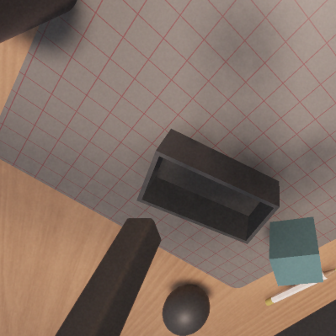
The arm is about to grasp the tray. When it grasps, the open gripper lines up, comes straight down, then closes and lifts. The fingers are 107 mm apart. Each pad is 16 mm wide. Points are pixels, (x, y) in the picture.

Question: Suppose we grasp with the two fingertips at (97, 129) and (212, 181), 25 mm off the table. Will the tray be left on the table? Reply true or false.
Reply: false
